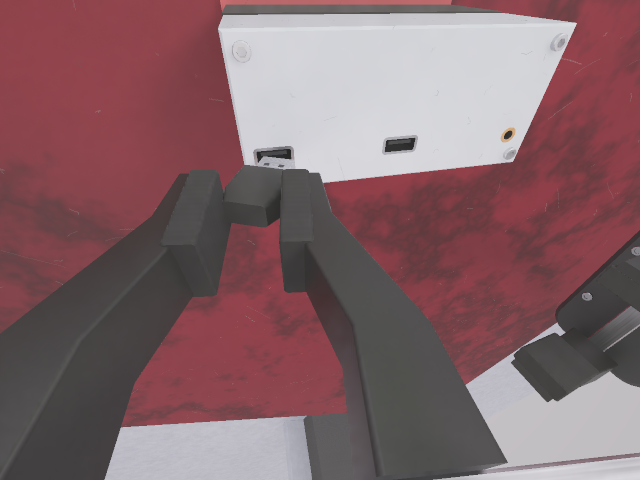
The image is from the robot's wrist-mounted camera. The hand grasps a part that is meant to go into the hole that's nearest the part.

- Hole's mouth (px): (274, 156)
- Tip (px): (279, 163)
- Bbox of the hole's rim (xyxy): [256, 148, 291, 164]
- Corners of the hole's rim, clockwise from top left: (256, 151), (290, 148), (291, 161), (258, 164)
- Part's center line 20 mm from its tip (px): (259, 193)
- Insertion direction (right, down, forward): [-0.22, -0.64, 0.73]
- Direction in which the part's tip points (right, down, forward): [0.19, -0.65, 0.74]
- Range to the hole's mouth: 11.6 cm
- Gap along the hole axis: 0.4 cm
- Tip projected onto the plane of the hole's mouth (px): (278, 158)
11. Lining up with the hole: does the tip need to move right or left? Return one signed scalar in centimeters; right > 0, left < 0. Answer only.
-0.1
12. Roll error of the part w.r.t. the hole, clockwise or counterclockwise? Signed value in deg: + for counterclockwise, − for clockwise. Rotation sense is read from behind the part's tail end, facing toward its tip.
-1
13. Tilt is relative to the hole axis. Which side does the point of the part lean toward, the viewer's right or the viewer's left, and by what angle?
The viewer's right, 24°
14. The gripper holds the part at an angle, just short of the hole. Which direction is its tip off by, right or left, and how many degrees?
Right, 24 degrees
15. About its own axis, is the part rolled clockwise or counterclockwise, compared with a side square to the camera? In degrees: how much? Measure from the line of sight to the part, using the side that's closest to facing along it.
34° counterclockwise
